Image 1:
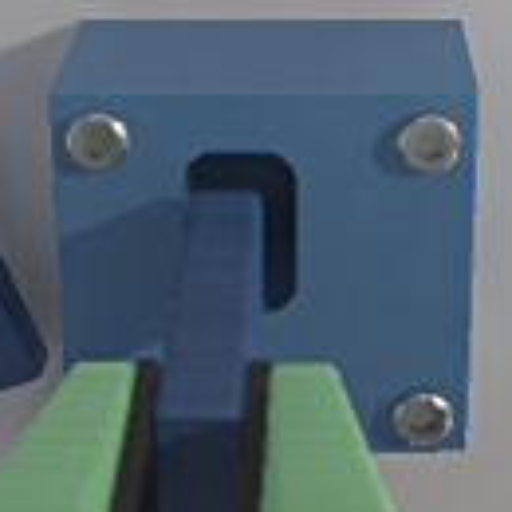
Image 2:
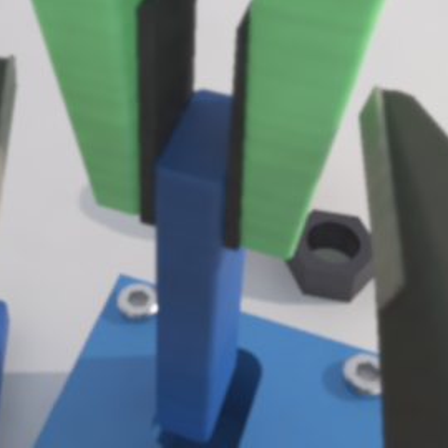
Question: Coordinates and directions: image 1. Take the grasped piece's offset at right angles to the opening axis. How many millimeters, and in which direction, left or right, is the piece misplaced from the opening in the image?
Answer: 1 mm, left

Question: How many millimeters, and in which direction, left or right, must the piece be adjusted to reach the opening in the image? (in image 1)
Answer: 1 mm, right

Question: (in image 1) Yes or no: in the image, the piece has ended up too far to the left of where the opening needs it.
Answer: Yes

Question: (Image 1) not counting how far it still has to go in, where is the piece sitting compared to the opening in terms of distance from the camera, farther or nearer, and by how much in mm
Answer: farther, 1 mm
